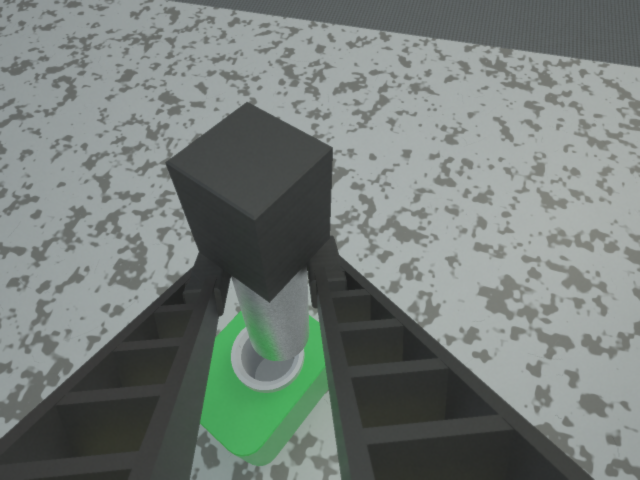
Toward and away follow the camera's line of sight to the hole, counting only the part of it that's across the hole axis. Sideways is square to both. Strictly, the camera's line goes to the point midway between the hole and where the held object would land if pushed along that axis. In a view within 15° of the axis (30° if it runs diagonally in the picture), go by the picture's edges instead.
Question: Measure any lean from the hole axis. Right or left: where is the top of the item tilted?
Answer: right
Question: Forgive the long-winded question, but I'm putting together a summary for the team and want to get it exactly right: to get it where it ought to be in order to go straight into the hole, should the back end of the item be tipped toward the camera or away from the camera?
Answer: Toward
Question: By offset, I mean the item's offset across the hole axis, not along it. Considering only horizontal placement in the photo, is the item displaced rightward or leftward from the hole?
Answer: It's displaced rightward.
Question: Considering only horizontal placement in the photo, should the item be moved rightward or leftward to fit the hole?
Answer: It should be moved leftward.
